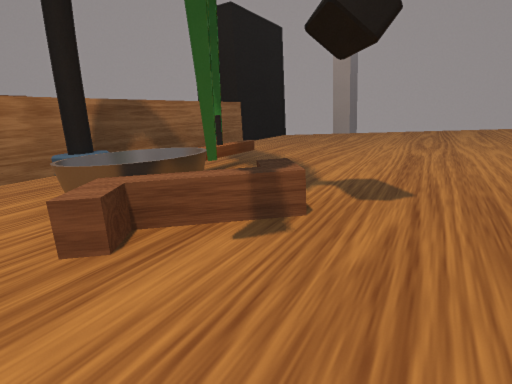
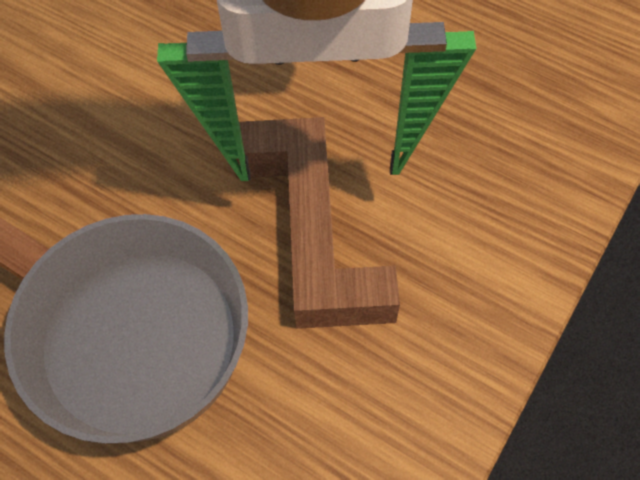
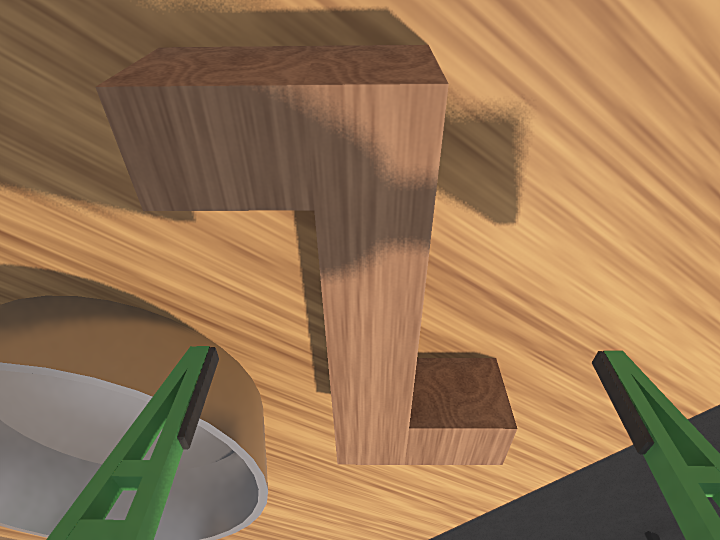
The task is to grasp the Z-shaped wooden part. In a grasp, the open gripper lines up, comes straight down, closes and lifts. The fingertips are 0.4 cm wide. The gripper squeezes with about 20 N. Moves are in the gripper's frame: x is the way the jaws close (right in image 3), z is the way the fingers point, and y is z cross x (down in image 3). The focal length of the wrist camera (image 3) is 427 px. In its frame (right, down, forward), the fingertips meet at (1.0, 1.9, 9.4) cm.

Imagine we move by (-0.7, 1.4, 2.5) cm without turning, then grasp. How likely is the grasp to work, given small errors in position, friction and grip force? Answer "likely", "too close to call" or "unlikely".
likely
